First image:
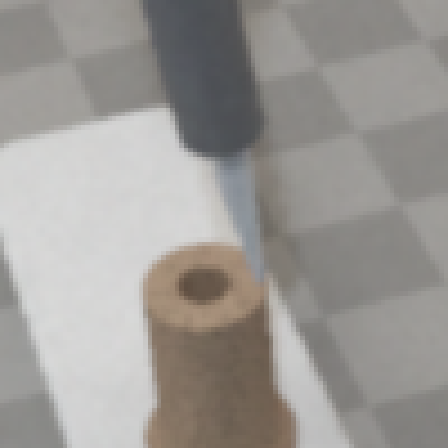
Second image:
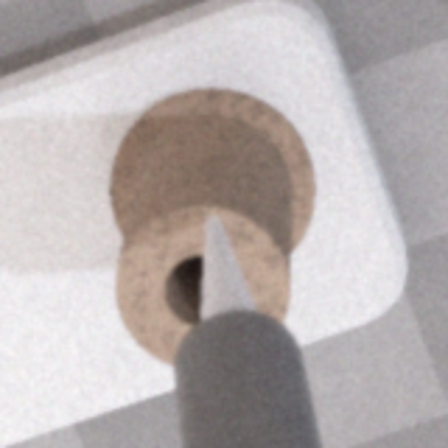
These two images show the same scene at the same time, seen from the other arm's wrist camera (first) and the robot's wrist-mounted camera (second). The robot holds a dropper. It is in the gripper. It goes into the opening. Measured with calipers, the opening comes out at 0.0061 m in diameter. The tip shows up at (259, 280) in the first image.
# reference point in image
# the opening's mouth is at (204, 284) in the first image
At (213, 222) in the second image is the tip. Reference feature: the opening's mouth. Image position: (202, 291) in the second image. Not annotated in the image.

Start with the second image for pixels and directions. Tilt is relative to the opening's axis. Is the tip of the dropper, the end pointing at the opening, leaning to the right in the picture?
No
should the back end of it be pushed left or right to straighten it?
left
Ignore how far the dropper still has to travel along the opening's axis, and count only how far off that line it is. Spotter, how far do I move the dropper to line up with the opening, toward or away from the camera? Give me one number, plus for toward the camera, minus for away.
-6.2 mm
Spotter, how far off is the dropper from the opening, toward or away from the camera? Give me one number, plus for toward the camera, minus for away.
+6.2 mm
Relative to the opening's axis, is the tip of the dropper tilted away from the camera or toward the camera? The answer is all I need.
toward
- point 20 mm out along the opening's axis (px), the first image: (187, 139)
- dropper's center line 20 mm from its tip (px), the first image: (226, 148)
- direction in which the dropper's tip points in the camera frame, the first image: [0.21, 0.67, 0.71]
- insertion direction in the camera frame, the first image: [0.10, 0.75, 0.65]
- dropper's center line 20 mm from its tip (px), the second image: (234, 347)
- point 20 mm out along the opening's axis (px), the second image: (192, 396)
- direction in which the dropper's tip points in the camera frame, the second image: [-0.07, -0.56, 0.82]
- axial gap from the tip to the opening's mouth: 1.4 mm
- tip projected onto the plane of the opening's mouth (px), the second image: (213, 215)
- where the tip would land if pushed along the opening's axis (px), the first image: (260, 289)
